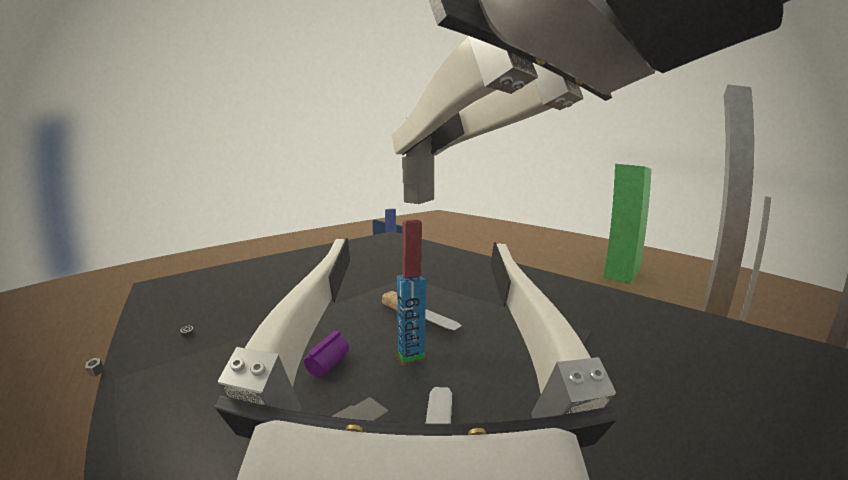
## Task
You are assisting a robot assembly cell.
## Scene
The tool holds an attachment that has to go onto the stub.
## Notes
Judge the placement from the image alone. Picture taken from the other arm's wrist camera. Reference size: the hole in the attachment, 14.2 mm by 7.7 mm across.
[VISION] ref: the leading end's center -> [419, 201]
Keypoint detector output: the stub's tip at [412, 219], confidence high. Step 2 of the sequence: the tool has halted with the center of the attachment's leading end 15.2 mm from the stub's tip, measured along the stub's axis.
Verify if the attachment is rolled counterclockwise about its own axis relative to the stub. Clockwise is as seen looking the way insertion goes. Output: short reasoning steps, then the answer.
Across its leading end, its midline runs from [411, 200] to [427, 202]
Matched to the stub, that would run from [415, 199] to [422, 202]
So it's rolled about 33° counterclockwise
=> Yes
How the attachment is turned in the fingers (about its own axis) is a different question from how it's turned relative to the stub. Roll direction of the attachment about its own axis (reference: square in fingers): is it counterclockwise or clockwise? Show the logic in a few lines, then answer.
Across its leading end, its midline runs from [411, 200] to [427, 202]
Square in the fingers, that would run from [414, 199] to [424, 202]
So it's rolled about 21° counterclockwise
=> Counterclockwise
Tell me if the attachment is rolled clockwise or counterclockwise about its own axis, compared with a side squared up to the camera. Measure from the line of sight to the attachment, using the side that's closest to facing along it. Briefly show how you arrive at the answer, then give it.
Across its leading end, its midline runs from [411, 200] to [427, 202]
Square to the camera, that would run from [409, 201] to [428, 200]
So it's rolled about 35° clockwise
=> Clockwise
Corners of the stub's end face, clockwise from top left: [405, 219], [417, 218], [419, 219], [406, 220]
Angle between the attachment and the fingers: 66 degrees
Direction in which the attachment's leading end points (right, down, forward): [0.01, 0.95, 0.31]
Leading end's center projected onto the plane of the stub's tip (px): [418, 221]
